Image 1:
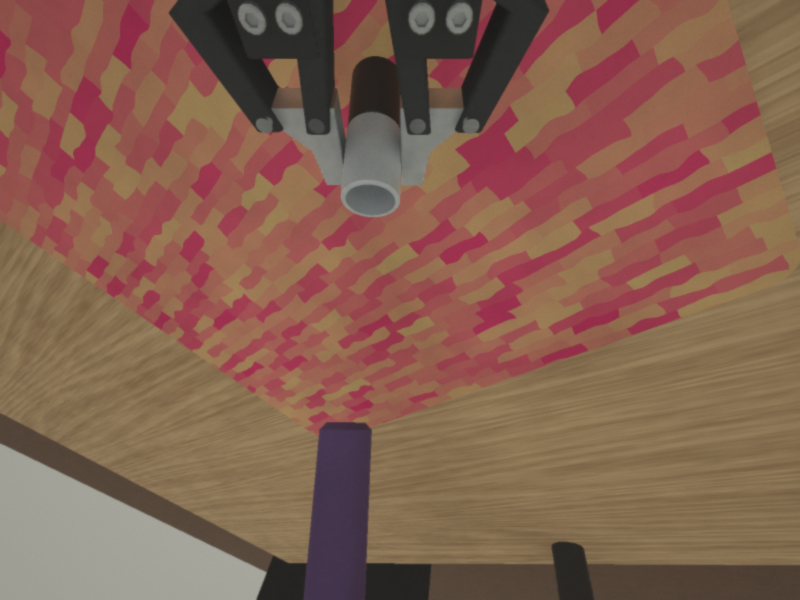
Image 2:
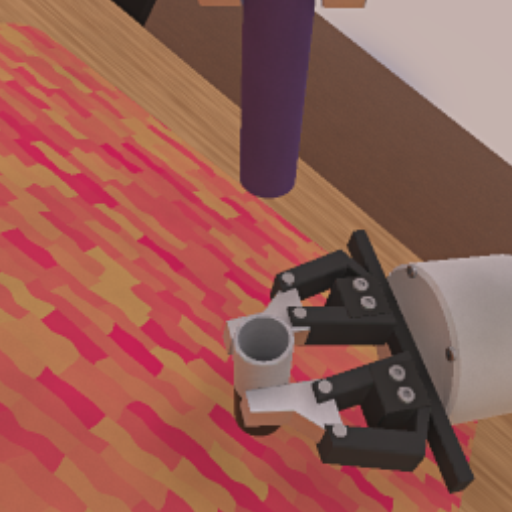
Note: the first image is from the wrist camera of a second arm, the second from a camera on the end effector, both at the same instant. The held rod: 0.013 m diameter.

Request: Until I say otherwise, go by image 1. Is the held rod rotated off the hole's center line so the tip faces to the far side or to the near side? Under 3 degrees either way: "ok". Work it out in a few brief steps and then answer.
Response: Tip at [346, 422]
30 mm back along its center line: [336, 568]
If it were straight, that would be at [336, 567]
The difference has a component of 0.8 px to the near side
At about 1.87 px/mm, that's 0.8 / 1.87 = 0.4 mm
Its tail end leans asin(0.4 / 30) = 1° that way, so its tip points to the far side
Answer: ok
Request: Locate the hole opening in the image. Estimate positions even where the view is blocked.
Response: [370, 200]
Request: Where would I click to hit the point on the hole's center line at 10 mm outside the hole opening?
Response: [368, 228]
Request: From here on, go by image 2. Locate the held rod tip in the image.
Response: [267, 182]
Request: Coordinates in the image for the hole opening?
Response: [263, 338]
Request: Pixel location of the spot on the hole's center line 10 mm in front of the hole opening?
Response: [264, 321]
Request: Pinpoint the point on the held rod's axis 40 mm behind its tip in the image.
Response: [277, 34]
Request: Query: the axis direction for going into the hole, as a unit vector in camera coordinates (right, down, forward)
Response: [-0.10, 0.62, 0.78]
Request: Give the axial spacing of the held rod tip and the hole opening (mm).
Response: 65.9 mm
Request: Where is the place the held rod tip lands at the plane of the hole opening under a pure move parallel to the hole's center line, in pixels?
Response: [260, 331]
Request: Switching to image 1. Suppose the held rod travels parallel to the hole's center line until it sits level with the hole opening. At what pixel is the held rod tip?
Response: [361, 201]
